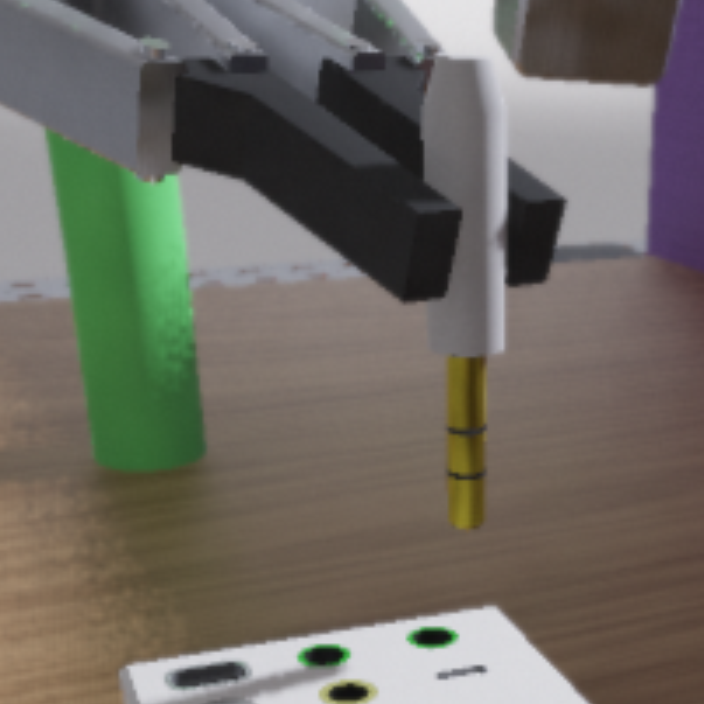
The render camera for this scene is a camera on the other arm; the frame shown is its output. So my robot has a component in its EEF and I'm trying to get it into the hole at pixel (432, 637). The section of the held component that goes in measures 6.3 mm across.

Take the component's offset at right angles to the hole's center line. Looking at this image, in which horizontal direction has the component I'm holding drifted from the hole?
To the right.
